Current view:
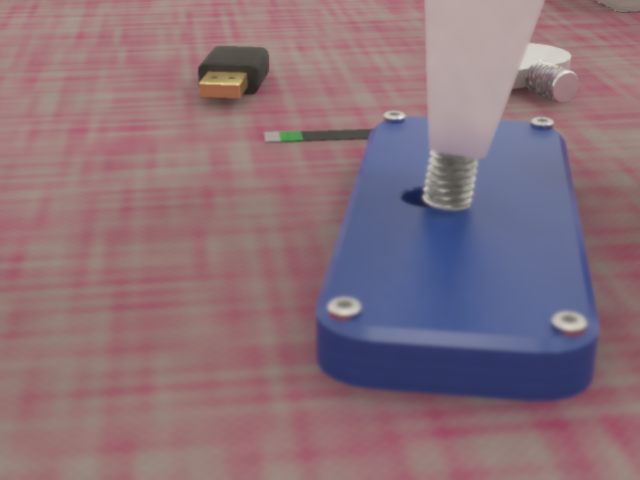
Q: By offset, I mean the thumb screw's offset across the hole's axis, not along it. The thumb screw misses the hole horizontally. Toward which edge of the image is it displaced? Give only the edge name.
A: right
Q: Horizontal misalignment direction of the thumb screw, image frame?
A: right
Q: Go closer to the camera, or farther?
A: Farther.
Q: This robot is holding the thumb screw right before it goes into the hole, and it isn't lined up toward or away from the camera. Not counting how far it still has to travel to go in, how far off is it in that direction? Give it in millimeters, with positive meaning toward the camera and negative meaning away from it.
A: +4 mm
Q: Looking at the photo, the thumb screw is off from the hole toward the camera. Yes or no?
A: Yes
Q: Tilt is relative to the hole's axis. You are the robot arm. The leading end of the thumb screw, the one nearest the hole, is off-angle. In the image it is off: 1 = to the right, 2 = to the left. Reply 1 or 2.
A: 2
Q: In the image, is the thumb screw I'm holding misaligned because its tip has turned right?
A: No
